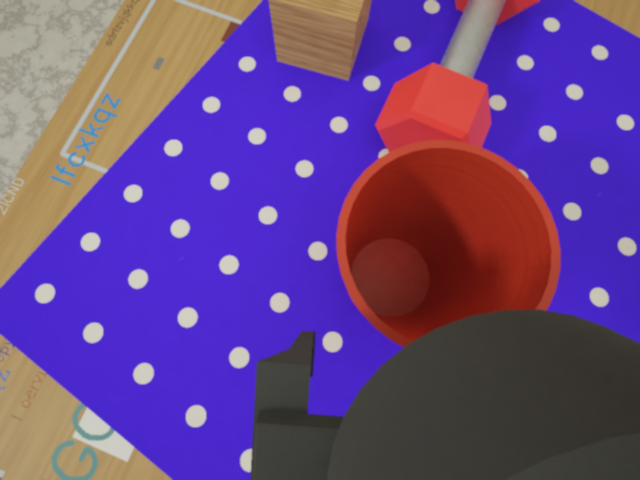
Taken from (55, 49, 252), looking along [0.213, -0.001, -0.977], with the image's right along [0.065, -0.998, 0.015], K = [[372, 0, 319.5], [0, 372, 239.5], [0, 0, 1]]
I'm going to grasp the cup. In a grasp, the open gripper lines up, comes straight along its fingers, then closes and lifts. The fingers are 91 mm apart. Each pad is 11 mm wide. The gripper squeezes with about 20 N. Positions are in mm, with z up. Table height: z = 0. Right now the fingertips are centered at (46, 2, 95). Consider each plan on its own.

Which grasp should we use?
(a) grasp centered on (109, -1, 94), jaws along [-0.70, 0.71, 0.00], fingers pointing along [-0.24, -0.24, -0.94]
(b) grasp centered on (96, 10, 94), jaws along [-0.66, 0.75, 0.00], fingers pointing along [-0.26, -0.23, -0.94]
(b)

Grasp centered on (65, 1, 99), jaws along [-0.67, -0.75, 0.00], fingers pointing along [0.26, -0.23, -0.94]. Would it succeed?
No

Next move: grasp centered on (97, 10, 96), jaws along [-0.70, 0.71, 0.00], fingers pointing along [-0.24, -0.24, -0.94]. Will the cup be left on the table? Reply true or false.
false

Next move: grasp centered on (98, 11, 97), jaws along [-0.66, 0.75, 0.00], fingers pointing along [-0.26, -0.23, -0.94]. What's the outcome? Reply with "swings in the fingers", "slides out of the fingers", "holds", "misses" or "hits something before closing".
holds

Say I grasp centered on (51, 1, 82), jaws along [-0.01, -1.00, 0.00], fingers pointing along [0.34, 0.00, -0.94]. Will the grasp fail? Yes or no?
Yes

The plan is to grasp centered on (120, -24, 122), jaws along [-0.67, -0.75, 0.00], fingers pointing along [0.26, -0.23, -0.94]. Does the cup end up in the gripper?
No.

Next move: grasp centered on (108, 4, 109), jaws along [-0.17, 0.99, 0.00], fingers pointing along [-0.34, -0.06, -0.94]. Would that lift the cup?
Yes

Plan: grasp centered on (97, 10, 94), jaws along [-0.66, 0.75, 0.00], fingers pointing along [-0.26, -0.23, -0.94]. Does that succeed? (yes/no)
yes
